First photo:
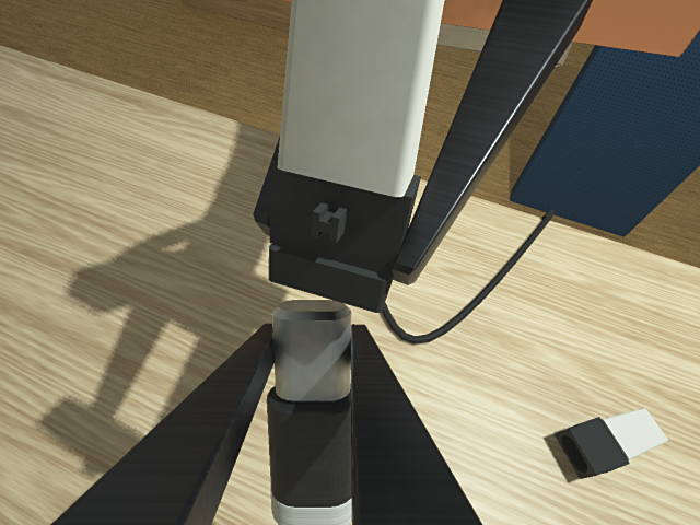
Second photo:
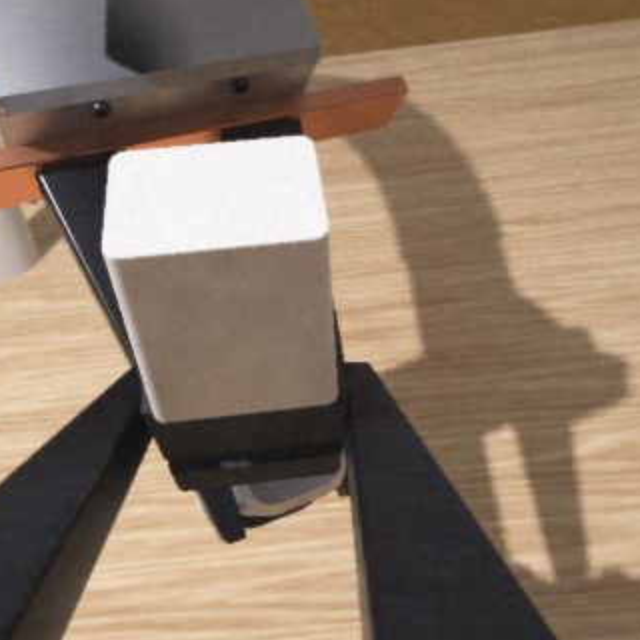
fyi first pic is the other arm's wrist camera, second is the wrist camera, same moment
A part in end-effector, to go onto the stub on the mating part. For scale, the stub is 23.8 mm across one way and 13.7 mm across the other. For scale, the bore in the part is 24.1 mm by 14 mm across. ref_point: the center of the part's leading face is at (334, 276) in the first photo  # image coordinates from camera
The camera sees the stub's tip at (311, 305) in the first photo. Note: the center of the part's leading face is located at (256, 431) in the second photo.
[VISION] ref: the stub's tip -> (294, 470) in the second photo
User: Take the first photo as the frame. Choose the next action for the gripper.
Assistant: Swing the part's back end 6° left and 20° away from the camera, pivoting on its leading end. Roll it 15° counterclockwise, as seen from its back end. Shift the part 7 mm left and 10 mm away from the camera. Then slide it straight on.

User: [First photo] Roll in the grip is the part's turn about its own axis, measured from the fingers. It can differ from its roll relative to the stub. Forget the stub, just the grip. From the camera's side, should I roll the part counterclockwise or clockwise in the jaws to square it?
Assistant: clockwise

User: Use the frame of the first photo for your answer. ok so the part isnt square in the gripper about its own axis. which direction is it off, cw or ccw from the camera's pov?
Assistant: ccw
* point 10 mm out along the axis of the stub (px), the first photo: (311, 273)
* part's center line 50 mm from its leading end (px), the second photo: (230, 283)
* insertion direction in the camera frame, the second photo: [-0.22, 0.38, 0.90]
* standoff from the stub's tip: 12 mm
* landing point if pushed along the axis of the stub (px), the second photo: (247, 437)
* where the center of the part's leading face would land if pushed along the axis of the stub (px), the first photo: (334, 317)
